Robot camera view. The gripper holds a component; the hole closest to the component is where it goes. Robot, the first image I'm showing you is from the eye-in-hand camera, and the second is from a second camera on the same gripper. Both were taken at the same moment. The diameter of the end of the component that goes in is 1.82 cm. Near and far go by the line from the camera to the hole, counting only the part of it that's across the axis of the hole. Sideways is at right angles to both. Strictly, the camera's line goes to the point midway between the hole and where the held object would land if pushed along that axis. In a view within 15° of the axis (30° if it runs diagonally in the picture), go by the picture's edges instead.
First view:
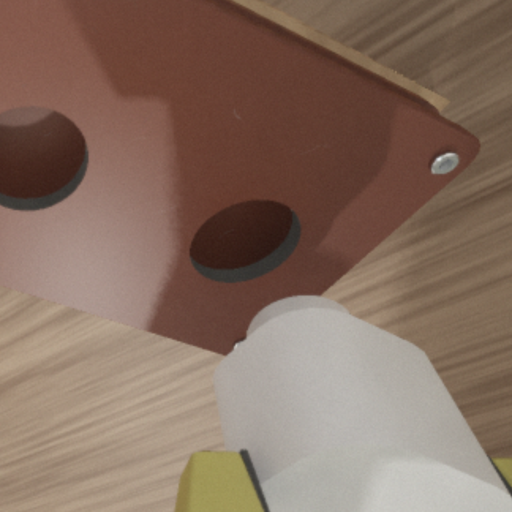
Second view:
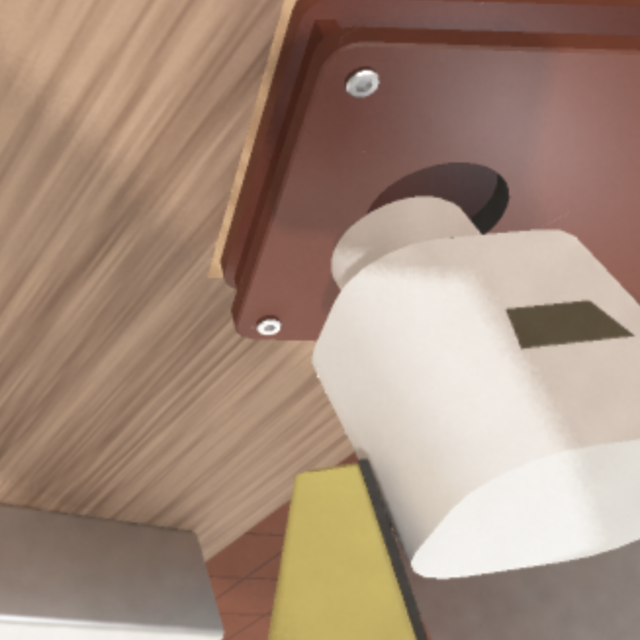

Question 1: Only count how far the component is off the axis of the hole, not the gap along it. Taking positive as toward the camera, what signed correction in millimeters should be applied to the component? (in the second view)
-12.5 mm
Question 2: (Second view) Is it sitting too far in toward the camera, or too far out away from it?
Too far in toward the camera
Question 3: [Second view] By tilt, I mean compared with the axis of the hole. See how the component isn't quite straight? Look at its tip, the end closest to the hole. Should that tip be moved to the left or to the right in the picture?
Right
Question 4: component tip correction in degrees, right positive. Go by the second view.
8
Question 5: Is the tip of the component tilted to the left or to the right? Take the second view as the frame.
The tip is tilted to the left.
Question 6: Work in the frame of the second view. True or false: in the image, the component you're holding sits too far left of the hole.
True
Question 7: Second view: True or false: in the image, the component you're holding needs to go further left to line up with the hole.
False
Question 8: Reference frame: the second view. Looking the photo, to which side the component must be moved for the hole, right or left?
Right
